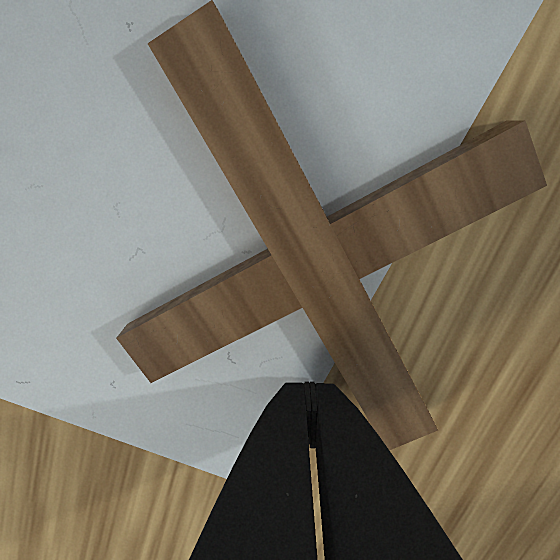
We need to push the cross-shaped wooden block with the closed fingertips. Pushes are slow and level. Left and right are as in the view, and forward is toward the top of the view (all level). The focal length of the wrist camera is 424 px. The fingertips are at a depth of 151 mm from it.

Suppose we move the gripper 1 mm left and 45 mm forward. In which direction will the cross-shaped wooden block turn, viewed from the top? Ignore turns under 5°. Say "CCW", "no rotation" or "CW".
no rotation

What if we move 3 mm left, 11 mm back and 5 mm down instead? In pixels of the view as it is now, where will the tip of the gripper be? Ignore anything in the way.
[300, 416]

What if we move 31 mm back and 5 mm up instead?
[307, 476]

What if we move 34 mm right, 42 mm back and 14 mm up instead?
[402, 521]

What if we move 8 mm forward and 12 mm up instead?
[310, 399]

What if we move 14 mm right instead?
[348, 399]
